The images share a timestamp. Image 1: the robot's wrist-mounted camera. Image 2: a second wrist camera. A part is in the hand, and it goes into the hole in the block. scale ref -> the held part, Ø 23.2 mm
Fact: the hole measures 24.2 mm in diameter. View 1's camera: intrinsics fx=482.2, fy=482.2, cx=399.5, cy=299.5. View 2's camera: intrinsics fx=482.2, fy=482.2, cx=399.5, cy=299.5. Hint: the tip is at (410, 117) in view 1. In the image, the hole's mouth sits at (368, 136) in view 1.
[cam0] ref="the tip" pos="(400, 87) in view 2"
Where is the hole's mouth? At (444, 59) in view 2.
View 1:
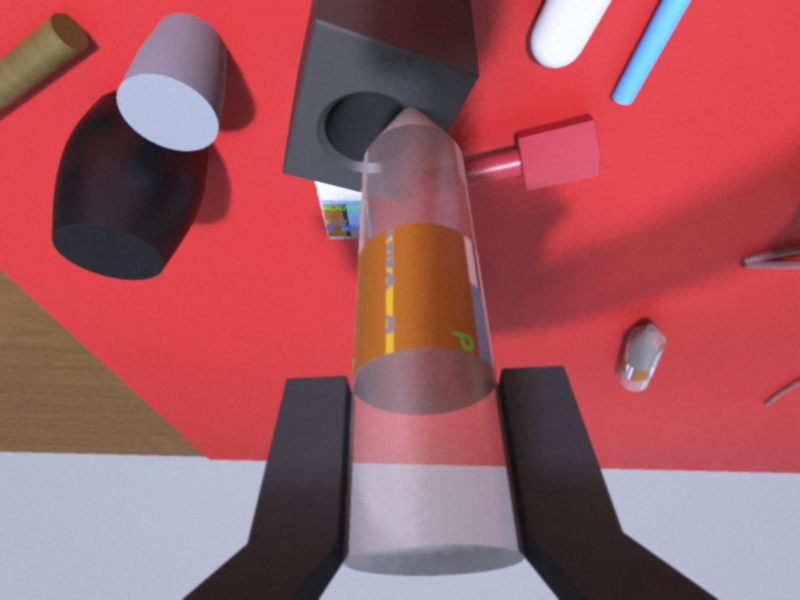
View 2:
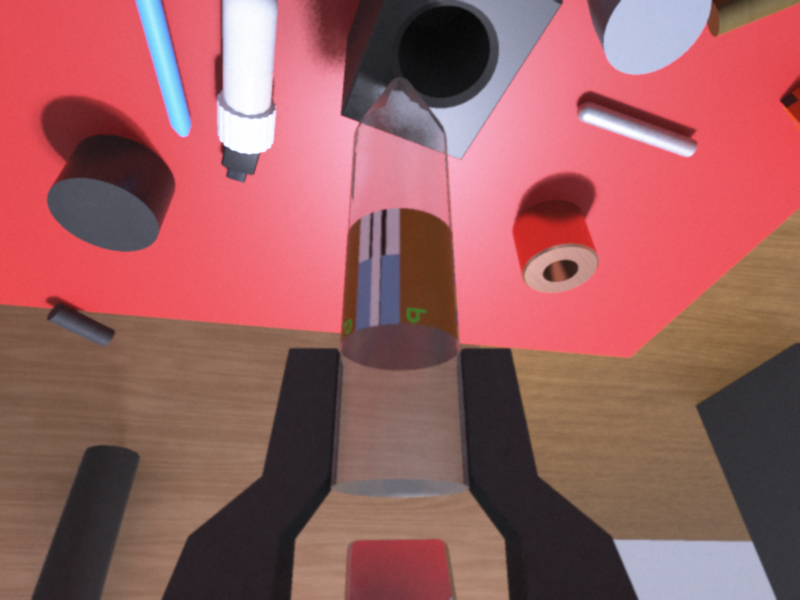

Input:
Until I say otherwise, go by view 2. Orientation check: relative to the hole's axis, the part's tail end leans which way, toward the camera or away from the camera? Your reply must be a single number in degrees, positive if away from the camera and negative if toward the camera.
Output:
8

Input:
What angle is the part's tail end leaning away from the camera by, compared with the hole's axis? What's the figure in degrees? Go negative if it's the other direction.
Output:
8

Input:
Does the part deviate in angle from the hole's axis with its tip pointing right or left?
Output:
right

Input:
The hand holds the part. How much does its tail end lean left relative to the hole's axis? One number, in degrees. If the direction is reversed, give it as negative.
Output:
2

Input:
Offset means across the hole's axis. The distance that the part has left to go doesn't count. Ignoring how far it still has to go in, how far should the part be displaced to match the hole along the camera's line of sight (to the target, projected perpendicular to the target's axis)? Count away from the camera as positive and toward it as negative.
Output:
-5 mm

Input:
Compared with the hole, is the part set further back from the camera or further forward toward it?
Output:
Further back

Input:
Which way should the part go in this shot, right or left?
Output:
It should go right.

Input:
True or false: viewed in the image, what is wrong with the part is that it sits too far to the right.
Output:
False

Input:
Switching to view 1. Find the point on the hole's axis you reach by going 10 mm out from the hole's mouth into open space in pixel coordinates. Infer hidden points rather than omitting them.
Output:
(367, 163)

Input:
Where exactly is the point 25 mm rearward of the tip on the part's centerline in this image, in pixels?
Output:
(413, 180)

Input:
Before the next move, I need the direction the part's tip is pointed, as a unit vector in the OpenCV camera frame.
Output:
[-0.02, -0.80, 0.61]

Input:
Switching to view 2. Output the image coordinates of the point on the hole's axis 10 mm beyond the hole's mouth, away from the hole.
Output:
(447, 79)

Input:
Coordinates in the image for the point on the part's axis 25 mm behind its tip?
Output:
(400, 155)

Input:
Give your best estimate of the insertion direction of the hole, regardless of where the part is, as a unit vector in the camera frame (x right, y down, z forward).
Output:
[-0.02, -0.80, 0.60]

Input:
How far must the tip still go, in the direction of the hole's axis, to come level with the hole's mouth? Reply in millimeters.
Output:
2 mm

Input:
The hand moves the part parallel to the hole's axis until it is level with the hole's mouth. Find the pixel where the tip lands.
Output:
(399, 84)

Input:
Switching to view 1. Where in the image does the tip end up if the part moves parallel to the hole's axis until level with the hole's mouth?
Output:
(410, 113)
